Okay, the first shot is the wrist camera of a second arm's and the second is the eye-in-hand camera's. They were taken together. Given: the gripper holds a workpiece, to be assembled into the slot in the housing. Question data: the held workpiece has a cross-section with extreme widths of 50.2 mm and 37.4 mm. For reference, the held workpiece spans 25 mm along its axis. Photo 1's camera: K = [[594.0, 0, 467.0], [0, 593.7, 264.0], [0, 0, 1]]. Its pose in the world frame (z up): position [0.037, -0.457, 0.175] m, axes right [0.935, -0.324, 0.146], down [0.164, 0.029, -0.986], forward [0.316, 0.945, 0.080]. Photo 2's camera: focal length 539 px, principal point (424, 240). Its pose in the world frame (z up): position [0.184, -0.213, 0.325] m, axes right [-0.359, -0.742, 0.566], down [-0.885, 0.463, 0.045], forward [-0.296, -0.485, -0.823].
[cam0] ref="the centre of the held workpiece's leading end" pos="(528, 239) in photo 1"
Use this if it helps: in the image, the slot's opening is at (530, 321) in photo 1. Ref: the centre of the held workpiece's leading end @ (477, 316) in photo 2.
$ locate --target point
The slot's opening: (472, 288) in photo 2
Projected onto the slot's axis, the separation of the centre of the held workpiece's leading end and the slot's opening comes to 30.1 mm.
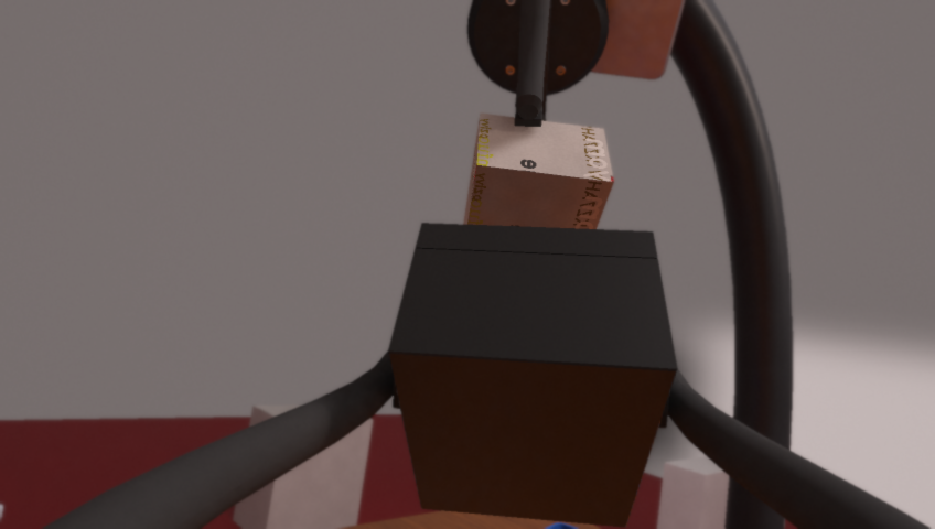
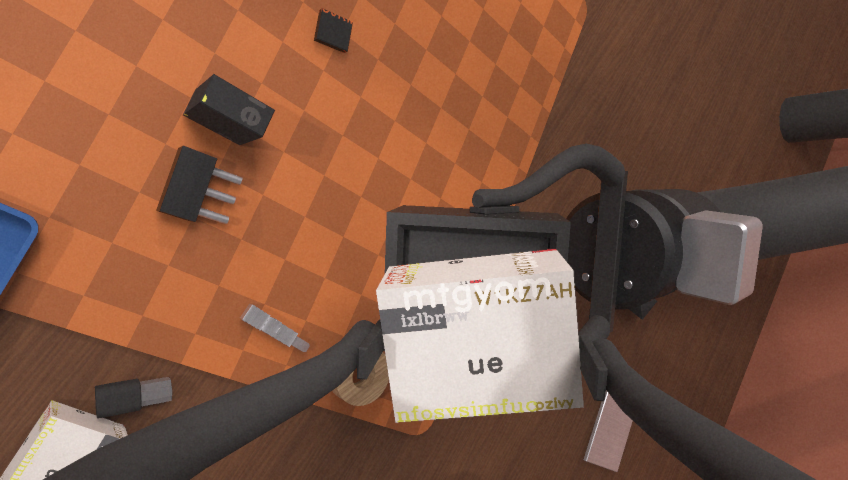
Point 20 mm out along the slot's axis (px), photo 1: (533, 269)
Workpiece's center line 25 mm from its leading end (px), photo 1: (526, 187)
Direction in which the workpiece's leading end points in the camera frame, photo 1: [-0.05, 0.72, -0.69]
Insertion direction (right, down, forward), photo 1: [-0.11, 0.68, -0.72]
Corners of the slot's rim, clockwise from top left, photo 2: (403, 230), (551, 238), (542, 347), (399, 336)
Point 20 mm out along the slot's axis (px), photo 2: (470, 302)
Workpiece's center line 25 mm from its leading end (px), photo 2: (480, 348)
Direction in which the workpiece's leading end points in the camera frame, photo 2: [0.07, -0.19, 0.98]
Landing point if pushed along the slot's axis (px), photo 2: (479, 294)
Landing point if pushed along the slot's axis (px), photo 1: (523, 314)

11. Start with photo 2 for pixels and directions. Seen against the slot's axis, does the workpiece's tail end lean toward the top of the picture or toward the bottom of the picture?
Down

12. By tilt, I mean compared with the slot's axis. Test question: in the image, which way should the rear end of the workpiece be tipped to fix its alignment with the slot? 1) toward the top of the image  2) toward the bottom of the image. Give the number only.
1

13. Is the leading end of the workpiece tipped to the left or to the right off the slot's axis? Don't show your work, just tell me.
Left

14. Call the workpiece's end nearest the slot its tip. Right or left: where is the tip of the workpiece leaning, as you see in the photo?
left

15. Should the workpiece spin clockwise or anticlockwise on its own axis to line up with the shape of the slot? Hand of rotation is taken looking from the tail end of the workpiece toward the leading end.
Clockwise

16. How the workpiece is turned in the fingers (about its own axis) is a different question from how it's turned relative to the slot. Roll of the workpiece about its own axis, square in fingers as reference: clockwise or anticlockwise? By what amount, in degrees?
Anticlockwise, 9°

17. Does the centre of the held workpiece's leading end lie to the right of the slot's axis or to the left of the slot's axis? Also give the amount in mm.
Right, 3 mm

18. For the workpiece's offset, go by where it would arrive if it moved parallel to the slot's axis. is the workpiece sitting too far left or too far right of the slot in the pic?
too far right

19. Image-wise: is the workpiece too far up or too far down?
Too far down
